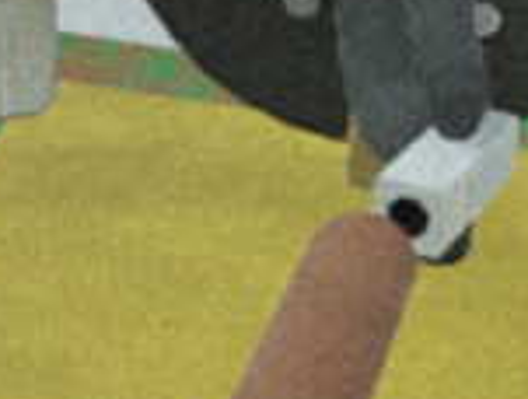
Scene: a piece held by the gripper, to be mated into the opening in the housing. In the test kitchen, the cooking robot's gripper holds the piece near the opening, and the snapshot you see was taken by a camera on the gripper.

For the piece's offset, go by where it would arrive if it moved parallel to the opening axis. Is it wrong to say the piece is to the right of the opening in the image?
No
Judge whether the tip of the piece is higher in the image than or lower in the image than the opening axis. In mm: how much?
Higher, 3 mm
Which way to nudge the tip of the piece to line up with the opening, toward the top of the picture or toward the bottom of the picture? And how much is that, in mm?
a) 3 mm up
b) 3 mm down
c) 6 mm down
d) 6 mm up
b
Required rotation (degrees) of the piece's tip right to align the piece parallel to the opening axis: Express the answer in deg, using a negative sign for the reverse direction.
11
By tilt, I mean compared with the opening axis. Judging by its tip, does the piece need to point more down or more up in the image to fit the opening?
down
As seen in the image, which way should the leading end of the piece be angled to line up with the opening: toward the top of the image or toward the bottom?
bottom
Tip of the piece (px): [376, 230]
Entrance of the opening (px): [407, 217]
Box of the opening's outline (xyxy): [387, 196, 428, 238]
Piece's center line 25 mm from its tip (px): [322, 357]
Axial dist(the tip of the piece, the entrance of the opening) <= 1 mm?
No
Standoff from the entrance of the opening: 11 mm
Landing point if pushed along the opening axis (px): [417, 189]
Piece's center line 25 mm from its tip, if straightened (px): [259, 346]
